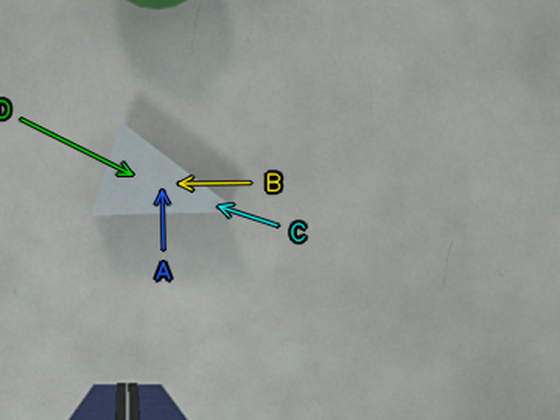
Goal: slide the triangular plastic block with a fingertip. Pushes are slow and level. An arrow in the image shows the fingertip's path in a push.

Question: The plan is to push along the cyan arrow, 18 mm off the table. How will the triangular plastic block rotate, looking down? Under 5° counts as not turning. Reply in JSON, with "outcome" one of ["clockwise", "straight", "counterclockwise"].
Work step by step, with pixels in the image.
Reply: The push goes from (277, 225) to (219, 206).
In the image, it goes mostly left.
The center of mass is at (148, 184).
The push's line passes through the center of mass.
Pushing left, through the center of mass, slides it with almost no turn.
Answer: {"outcome": "straight"}
